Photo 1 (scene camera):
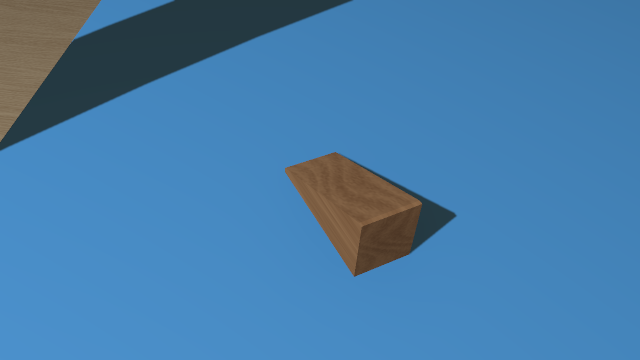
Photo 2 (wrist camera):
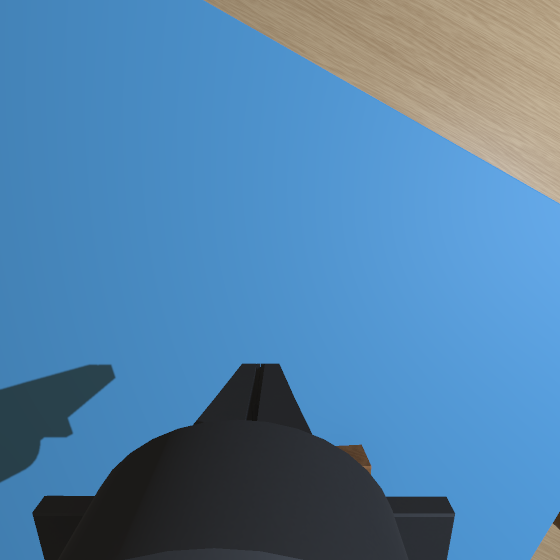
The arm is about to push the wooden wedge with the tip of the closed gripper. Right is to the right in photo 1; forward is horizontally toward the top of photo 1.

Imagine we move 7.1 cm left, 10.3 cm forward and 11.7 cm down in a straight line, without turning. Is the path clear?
Yes.
